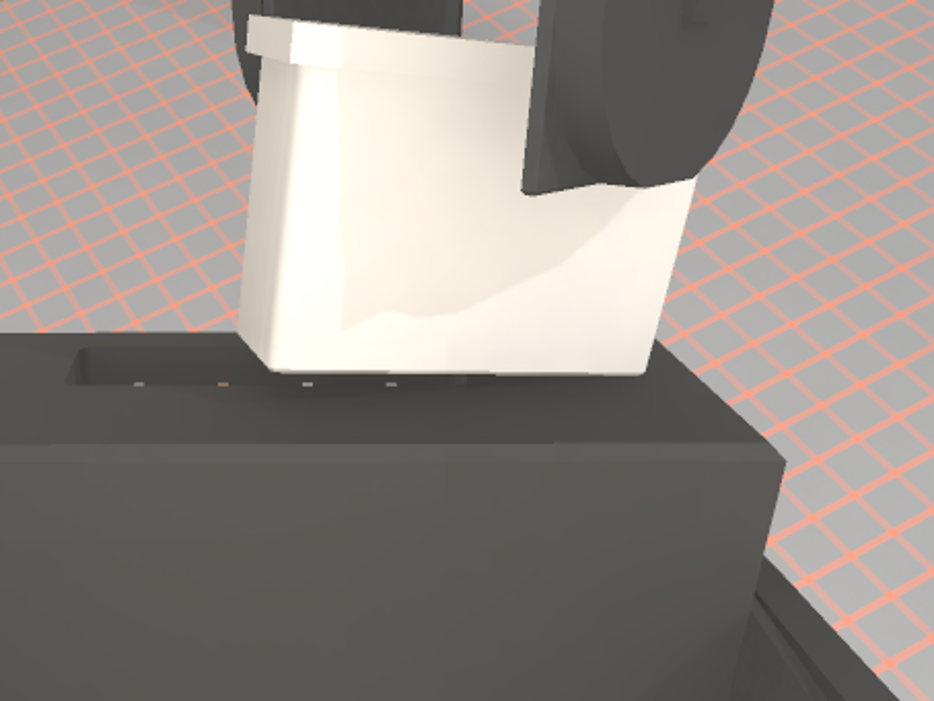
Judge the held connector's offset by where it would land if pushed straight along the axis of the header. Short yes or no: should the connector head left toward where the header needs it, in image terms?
Yes
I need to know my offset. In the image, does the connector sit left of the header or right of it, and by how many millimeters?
Right of it, 12.1 mm
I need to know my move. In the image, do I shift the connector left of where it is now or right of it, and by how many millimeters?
Left of it, 12.1 mm
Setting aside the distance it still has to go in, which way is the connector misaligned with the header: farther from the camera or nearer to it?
Nearer
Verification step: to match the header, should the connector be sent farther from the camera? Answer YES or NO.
YES
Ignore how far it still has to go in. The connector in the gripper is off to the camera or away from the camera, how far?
To the camera, 1.7 mm.
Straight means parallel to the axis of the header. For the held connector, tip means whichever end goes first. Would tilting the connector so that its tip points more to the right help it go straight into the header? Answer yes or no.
yes
